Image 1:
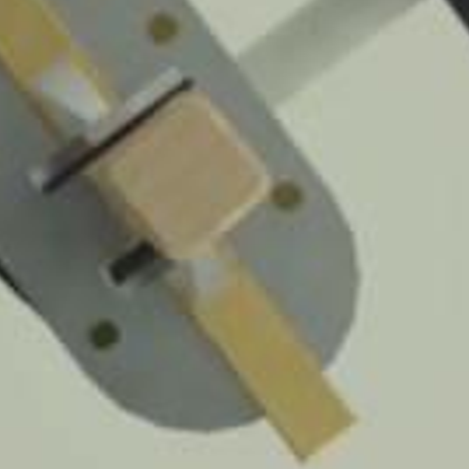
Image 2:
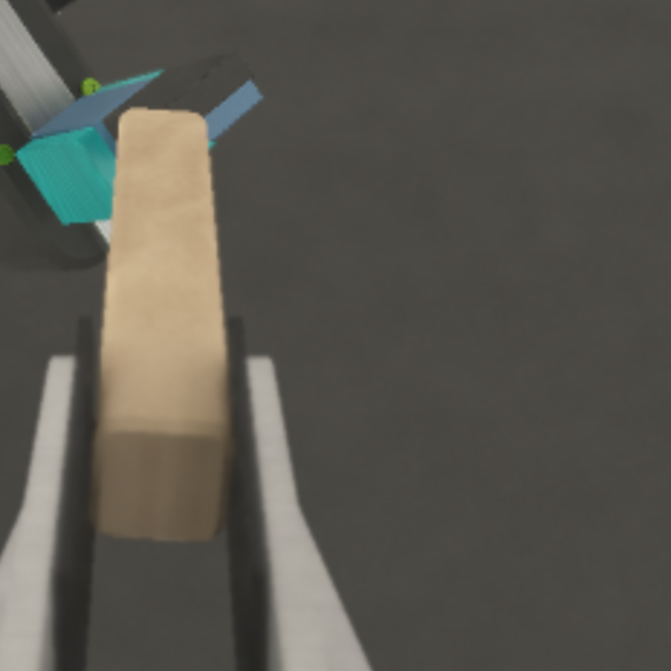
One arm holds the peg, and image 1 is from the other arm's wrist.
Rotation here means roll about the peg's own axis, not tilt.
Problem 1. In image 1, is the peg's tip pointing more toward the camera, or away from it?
toward

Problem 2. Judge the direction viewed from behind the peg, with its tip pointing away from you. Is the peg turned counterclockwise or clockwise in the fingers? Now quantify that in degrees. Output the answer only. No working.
4° clockwise
